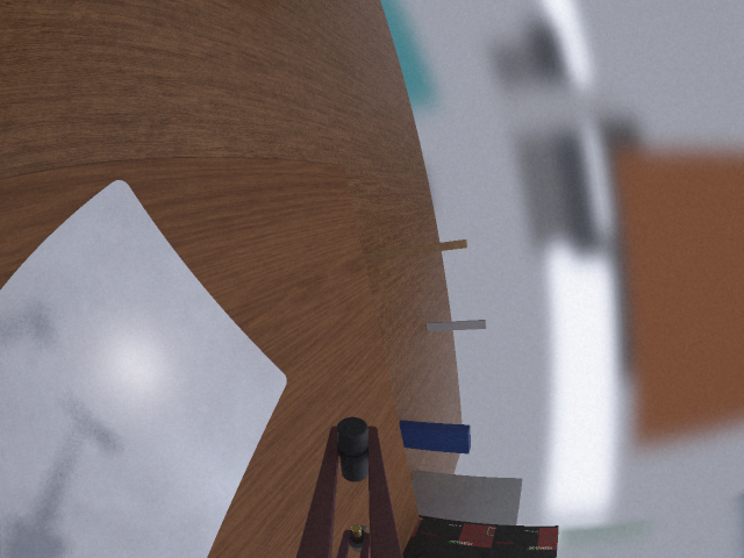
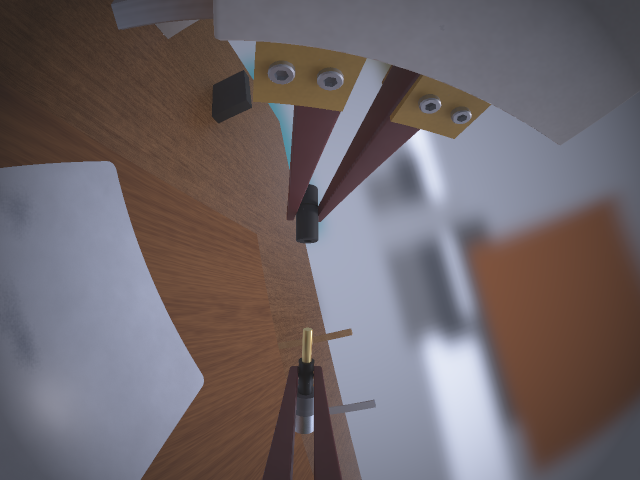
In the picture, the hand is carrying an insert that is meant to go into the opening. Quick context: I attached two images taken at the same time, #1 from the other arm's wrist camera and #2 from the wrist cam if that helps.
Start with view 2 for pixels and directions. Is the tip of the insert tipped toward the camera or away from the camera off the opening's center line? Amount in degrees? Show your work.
If it were straight, the insert would be seen about 96° from end-on
It's seen about 110° from end-on
Its tail end leans 110 - 96 = 14° away from the camera, so its tip points toward the camera
So: toward, 14°
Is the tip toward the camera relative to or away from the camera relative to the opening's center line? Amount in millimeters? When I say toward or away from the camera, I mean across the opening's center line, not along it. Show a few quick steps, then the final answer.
View 2: tip at (307, 329), opening at (307, 241)
View 1: tip at (356, 528), opening at (355, 472)
Let g be the gap along the axis, d the offset away from view 2's camera, and s the offset to the right in view 2
s ≈ 0.0 mm
In view 2 it looks 33.1 mm out along the axis: 0.97 g + 0.24 d = 33.1
In view 1 it looks 25.7 mm out along the axis: 0.6 g - 0.77 d + 0.2 s = 25.7
Solving: g = 35.5 mm, d = -5.7 mm
So: toward, 5.7 mm
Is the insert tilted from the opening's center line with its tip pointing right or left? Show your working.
Tip at (307, 329)
30 mm back along its center line: (305, 394)
If it were straight, that would be at (309, 403)
The difference has a component of 4.0 px left
At about 2.51 px/mm, that's 4.0 / 2.51 = 1.6 mm
Its tail end leans asin(1.6 / 30) = 3° that way, so its tip points right
So: right
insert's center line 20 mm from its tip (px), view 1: (357, 535)
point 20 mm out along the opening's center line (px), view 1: (357, 500)
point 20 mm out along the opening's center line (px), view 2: (307, 289)
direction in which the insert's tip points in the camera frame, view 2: [0.05, -1.00, -0.03]
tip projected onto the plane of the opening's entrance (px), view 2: (307, 237)
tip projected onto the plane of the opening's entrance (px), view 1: (352, 484)
